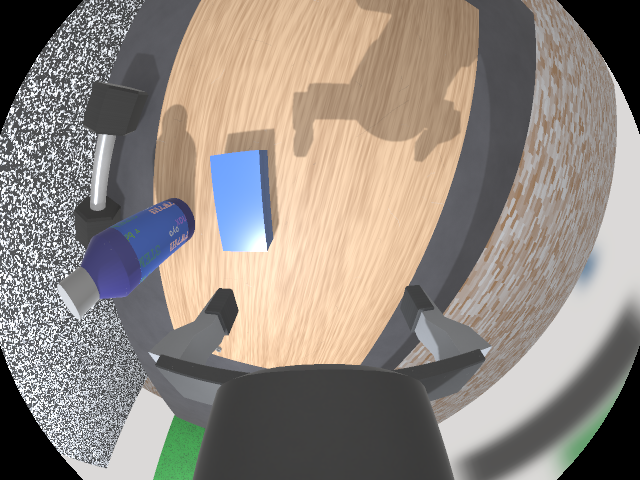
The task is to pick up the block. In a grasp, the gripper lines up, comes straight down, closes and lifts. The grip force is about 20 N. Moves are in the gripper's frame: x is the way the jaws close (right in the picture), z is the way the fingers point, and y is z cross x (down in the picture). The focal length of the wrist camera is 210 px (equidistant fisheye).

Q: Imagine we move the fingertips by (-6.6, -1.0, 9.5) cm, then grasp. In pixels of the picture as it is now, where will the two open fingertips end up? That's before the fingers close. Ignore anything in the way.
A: (206, 224) and (293, 221)

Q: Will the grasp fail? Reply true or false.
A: false

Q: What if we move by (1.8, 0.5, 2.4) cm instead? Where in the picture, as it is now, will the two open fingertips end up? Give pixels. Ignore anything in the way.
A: (276, 283) and (413, 278)

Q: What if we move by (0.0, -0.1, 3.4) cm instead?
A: (252, 265) and (385, 263)

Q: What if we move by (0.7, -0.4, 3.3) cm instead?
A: (261, 263) and (396, 261)

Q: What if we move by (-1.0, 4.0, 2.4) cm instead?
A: (246, 321) and (367, 321)
